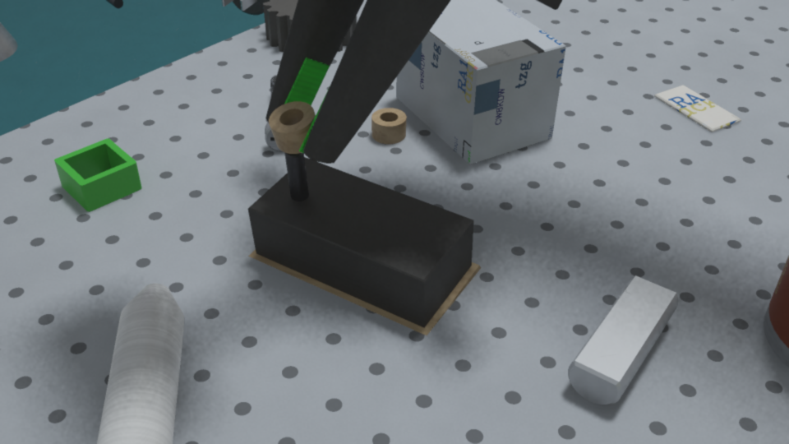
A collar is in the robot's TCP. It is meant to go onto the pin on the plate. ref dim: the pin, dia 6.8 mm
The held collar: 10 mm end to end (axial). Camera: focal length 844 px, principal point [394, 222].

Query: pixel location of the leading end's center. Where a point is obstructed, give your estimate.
[298, 138]
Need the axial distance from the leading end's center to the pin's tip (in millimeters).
6.3 mm
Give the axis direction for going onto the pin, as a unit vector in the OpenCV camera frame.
[0.03, 0.74, 0.67]
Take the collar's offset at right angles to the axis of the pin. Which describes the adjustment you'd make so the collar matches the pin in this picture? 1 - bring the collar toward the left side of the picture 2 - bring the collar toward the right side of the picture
1
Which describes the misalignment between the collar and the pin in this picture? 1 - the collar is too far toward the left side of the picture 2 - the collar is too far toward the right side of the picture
2
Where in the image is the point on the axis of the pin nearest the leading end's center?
[292, 136]
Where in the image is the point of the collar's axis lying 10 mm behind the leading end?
[291, 117]
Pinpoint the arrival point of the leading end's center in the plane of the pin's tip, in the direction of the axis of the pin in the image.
[300, 152]
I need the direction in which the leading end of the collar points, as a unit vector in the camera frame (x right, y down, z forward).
[0.17, 0.66, 0.73]
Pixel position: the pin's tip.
[293, 150]
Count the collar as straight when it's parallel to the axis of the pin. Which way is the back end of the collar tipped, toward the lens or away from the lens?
Toward the lens
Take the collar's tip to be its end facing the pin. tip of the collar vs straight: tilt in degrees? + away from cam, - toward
+5°
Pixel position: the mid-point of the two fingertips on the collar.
[298, 142]
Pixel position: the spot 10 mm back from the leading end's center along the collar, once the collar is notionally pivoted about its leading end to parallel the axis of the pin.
[295, 114]
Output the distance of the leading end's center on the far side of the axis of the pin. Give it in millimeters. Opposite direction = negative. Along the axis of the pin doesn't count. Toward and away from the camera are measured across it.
-1.5
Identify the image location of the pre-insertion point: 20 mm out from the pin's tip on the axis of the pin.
[287, 104]
